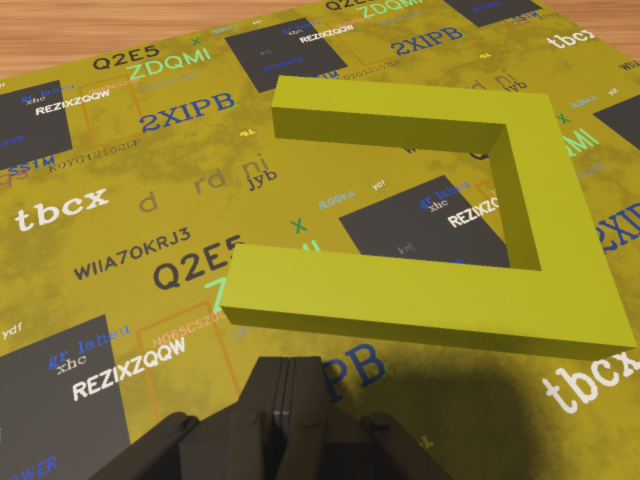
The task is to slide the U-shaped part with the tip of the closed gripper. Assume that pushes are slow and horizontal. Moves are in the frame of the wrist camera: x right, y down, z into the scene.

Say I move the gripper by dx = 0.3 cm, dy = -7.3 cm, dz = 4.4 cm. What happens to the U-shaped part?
It slides, and turns clockwise by about 35° (seen from above).

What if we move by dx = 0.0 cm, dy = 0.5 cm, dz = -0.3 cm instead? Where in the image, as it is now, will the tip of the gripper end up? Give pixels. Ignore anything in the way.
(289, 408)

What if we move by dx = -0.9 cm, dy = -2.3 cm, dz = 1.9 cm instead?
(268, 304)

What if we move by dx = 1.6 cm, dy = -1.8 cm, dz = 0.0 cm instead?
(342, 331)
